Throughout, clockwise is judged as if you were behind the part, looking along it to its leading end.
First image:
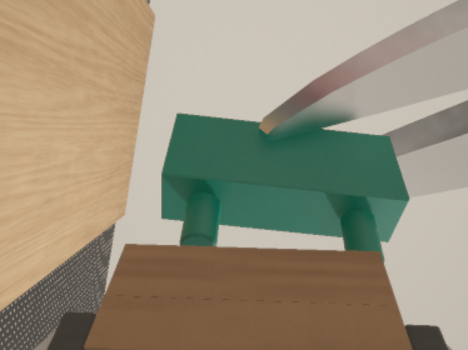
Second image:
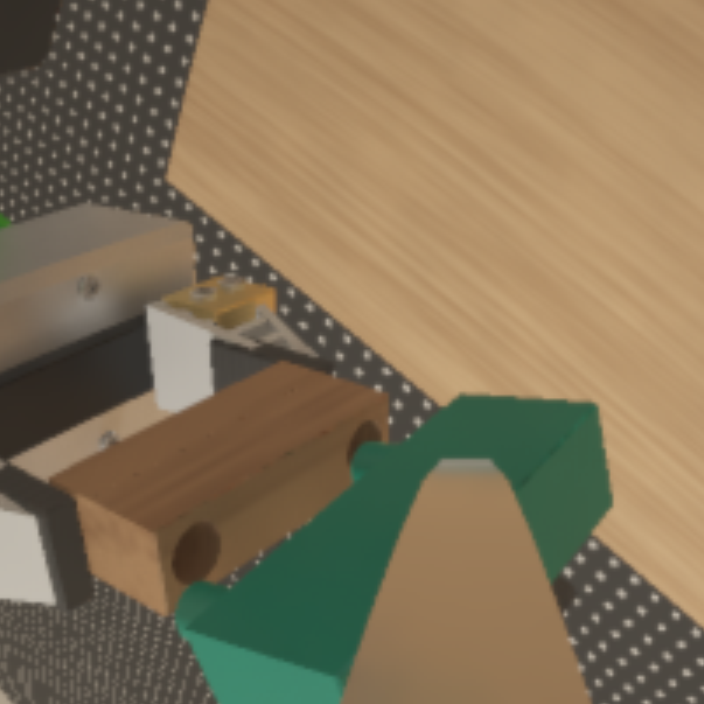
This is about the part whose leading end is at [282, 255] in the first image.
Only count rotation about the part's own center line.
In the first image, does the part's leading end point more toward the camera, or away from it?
toward
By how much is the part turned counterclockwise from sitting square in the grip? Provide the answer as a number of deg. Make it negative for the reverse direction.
6
